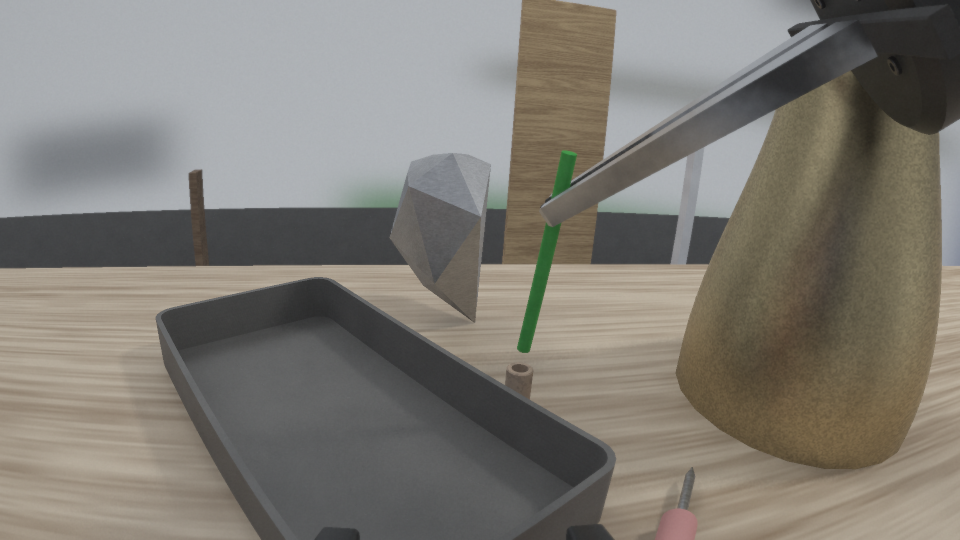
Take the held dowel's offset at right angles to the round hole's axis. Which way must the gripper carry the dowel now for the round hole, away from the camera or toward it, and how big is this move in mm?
Away from the camera, 2.6 mm.
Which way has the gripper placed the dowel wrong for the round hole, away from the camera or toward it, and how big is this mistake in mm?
Toward the camera, 2.6 mm.
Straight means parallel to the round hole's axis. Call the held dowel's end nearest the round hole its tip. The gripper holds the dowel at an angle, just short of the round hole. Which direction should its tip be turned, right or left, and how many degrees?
Right, 6 degrees
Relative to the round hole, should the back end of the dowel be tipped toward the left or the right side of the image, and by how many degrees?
Toward the left side, 6 degrees
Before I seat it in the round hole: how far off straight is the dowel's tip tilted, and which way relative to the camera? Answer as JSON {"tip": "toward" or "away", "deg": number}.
{"tip": "away", "deg": 7}
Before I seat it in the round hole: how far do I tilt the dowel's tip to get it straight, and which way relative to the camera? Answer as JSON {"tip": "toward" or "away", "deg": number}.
{"tip": "toward", "deg": 7}
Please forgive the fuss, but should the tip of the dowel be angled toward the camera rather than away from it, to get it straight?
Yes
